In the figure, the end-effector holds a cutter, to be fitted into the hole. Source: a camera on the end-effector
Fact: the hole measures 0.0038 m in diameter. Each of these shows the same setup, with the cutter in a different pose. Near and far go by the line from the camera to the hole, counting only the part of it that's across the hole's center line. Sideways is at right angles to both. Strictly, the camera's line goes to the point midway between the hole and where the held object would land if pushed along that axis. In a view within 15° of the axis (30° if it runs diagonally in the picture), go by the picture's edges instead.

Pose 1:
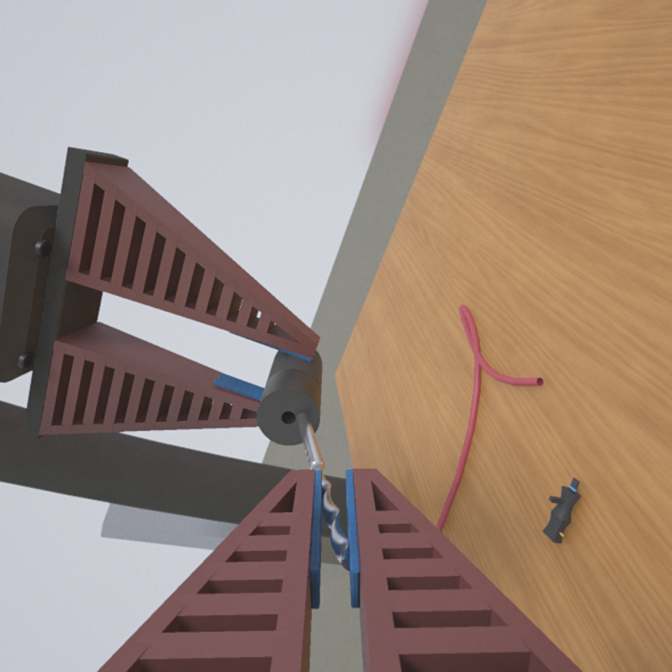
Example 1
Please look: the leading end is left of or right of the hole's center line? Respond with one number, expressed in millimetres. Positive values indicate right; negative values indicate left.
4

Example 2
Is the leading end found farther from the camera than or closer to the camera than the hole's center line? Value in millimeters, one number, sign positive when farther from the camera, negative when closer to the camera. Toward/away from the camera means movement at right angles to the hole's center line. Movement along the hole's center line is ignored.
-1

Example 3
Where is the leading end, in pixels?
x=302, y=417

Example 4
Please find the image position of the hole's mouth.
x=288, y=417

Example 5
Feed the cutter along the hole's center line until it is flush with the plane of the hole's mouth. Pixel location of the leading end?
x=302, y=417

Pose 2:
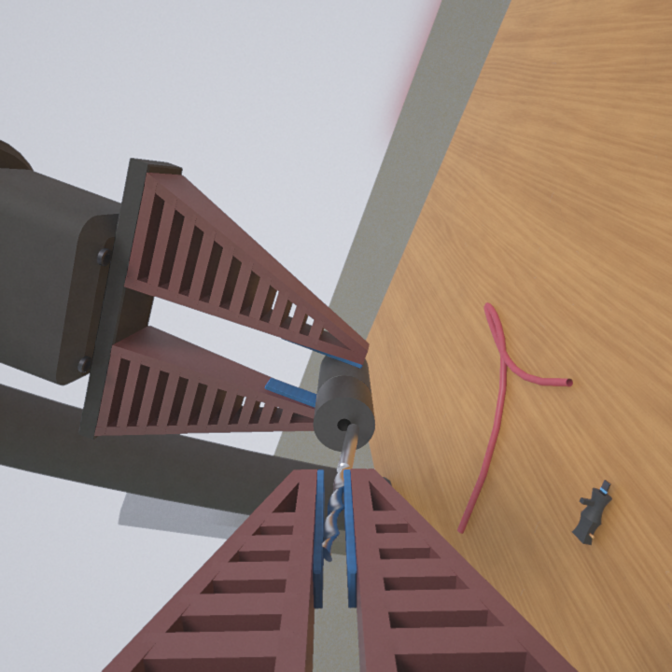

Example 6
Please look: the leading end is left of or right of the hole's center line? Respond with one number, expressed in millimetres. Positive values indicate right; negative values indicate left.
2

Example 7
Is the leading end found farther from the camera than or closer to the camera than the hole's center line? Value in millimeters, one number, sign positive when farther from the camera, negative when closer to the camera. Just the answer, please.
0

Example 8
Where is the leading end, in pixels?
x=353, y=429

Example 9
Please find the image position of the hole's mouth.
x=344, y=425

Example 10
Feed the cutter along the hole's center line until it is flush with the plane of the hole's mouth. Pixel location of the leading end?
x=353, y=425

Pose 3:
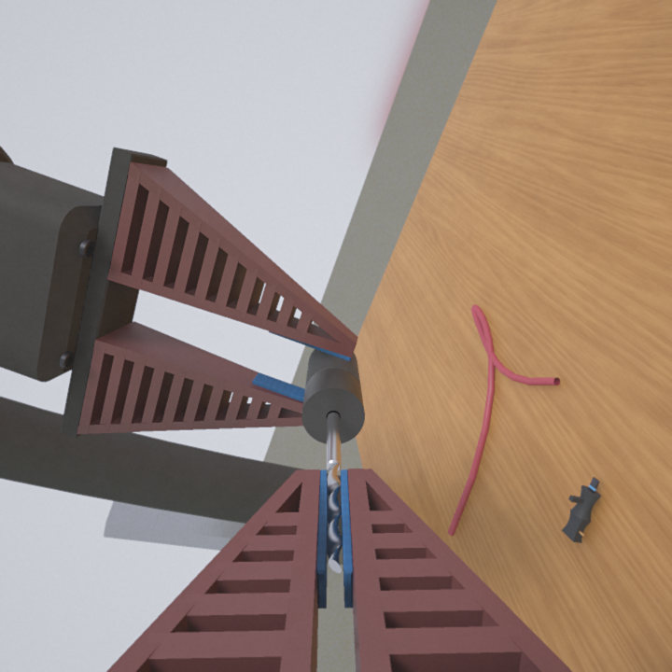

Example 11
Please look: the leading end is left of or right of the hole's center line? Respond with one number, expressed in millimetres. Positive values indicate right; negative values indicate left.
0

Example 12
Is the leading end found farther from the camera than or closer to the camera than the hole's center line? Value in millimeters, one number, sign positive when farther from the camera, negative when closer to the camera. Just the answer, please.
0

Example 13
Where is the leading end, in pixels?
x=333, y=417

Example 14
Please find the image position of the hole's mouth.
x=333, y=416

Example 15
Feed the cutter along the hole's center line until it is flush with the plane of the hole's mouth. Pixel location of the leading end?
x=333, y=416

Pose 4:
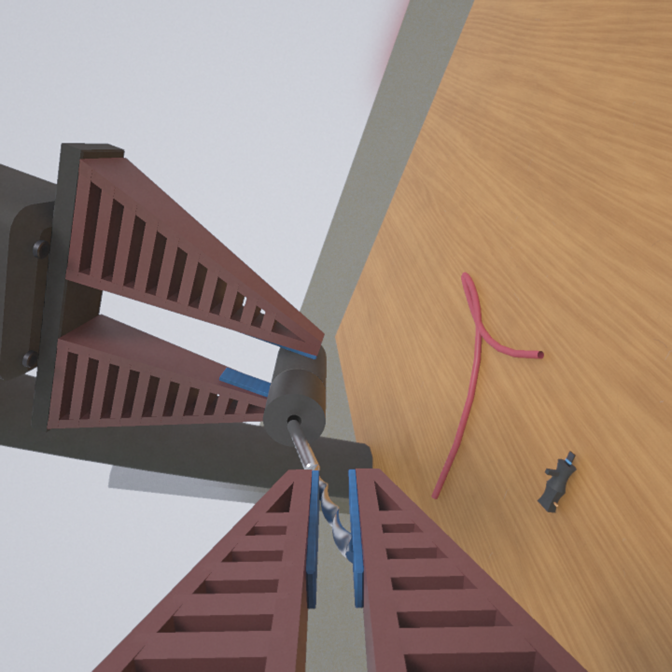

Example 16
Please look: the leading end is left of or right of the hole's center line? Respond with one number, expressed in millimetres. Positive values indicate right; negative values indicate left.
0

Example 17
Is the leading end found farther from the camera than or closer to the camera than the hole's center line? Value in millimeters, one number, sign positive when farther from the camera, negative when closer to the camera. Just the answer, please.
0

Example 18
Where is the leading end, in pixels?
x=293, y=425

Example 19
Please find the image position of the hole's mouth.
x=294, y=421

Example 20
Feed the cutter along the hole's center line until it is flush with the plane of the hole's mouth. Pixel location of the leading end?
x=293, y=421

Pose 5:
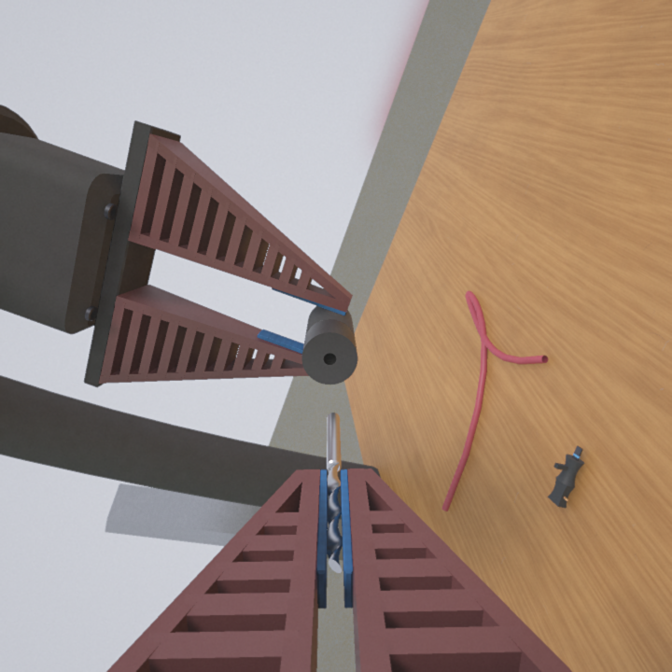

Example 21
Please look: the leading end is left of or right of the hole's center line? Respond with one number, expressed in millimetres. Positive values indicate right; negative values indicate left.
1

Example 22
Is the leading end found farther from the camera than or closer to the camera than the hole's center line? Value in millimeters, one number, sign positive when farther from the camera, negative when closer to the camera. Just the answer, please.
9

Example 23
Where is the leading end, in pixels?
x=333, y=417

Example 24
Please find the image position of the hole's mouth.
x=329, y=359

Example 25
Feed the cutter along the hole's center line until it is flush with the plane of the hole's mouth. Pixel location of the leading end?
x=333, y=385

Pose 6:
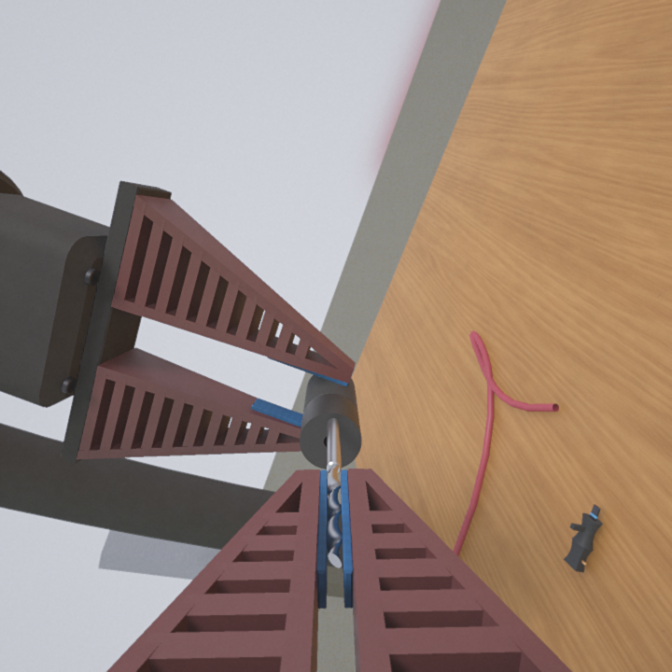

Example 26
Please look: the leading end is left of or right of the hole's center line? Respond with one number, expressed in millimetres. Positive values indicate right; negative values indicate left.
1

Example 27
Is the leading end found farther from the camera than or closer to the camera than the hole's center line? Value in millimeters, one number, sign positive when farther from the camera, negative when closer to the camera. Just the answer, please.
-5

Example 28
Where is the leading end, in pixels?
x=333, y=423

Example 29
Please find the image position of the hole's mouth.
x=330, y=441

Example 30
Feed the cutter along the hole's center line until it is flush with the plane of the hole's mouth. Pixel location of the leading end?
x=333, y=423

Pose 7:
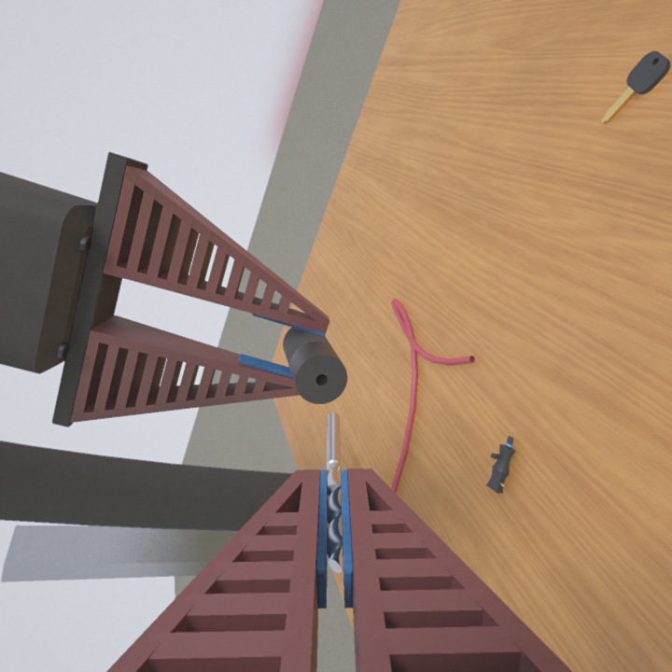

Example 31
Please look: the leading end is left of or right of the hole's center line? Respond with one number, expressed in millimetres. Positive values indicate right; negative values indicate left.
-1

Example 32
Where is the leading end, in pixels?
x=333, y=417

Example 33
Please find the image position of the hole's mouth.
x=321, y=379

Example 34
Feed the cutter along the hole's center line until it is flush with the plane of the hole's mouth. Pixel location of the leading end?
x=316, y=380
